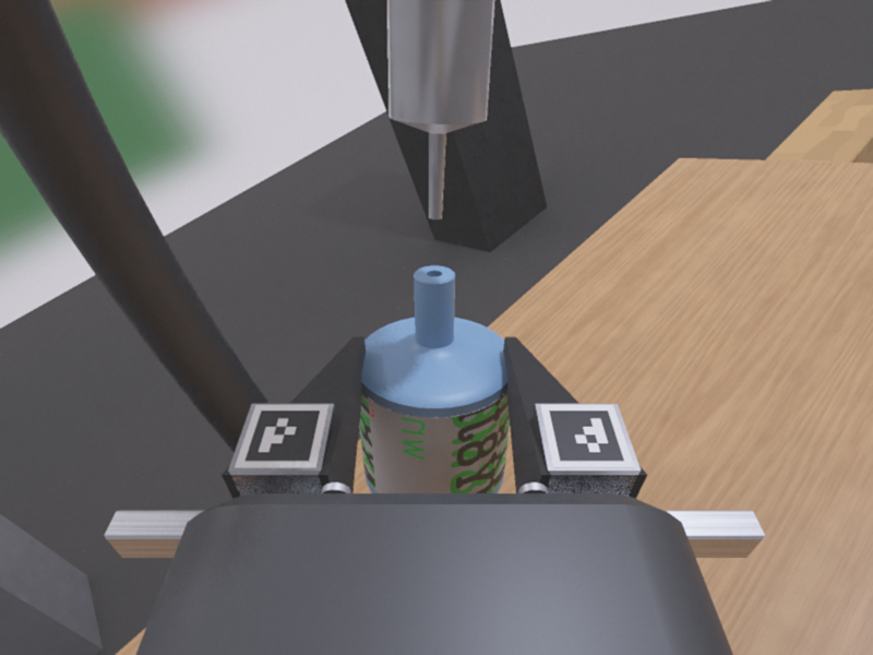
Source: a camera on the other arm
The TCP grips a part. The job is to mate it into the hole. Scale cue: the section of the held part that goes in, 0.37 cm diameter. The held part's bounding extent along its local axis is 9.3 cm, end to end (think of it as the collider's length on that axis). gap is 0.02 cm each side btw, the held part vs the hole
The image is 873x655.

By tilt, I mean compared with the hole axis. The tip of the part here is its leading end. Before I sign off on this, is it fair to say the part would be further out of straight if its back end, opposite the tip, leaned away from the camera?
Yes
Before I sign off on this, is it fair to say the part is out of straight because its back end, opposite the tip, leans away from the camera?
Yes
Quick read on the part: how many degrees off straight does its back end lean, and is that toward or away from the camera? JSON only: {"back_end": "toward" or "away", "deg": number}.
{"back_end": "away", "deg": 2}
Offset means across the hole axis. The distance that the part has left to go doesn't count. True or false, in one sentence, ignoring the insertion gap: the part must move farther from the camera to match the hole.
True, it must move farther from the camera.
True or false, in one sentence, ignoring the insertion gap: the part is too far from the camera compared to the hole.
False, it is not too far from the camera.
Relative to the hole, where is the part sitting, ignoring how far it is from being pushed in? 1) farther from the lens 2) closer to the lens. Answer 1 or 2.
2
